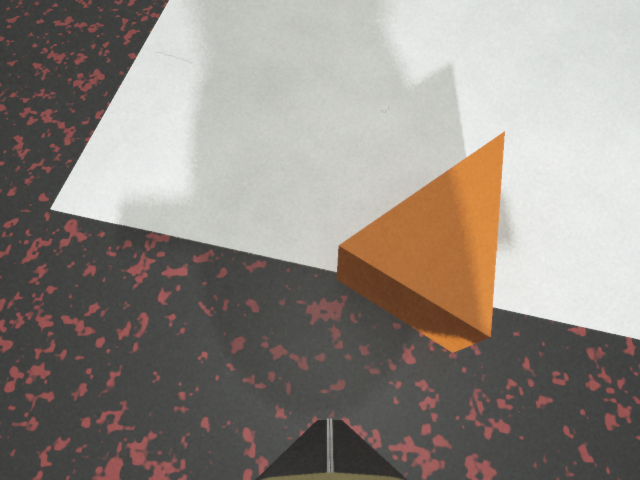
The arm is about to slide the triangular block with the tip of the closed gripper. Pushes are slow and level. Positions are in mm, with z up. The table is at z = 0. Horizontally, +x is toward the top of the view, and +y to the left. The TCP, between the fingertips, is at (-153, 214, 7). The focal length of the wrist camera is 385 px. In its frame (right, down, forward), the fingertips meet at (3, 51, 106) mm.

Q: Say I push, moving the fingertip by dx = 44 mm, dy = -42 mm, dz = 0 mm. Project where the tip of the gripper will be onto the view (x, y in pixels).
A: (460, 271)

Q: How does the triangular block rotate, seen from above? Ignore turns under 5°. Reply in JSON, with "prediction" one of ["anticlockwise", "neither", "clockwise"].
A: {"prediction": "anticlockwise"}

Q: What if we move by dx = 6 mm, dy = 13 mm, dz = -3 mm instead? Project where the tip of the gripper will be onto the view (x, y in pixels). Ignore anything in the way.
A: (282, 403)

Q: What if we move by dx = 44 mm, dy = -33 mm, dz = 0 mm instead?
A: (431, 274)

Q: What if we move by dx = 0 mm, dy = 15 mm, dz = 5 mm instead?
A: (273, 426)
